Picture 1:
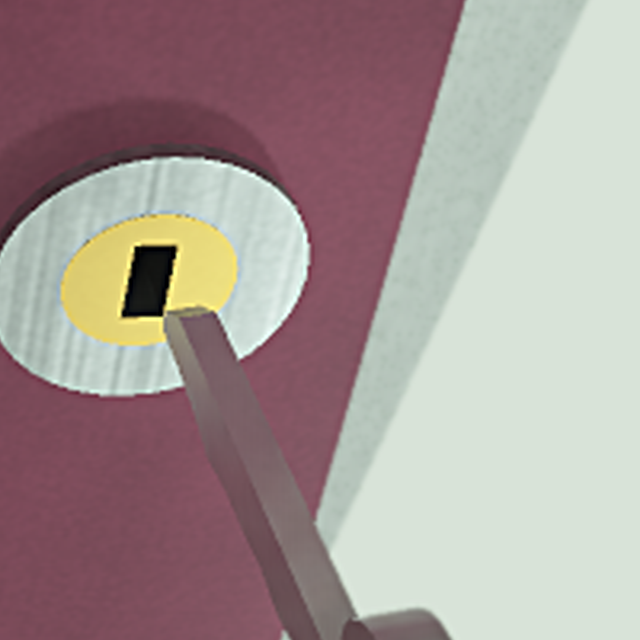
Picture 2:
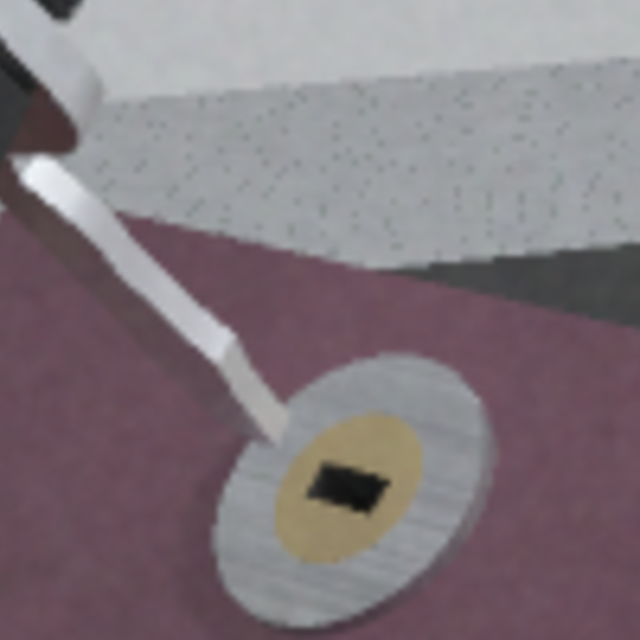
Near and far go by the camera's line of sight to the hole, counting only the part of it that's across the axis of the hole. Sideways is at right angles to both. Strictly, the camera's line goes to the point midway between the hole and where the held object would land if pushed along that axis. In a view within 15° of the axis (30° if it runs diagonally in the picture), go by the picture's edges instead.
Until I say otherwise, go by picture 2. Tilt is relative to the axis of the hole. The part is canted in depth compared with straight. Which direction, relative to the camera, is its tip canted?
Toward the camera
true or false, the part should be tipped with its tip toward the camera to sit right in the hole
false
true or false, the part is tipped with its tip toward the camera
true
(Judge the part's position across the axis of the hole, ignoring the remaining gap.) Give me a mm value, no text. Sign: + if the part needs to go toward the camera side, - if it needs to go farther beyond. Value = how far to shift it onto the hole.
2.6
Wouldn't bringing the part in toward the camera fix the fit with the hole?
Yes
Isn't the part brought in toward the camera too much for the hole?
No
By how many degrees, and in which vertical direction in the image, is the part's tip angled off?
2° down
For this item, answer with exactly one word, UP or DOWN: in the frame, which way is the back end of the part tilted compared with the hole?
UP
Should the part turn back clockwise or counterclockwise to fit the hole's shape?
clockwise
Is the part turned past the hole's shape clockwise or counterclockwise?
counterclockwise
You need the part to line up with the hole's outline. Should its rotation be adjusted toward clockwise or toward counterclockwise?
It should be adjusted toward clockwise.
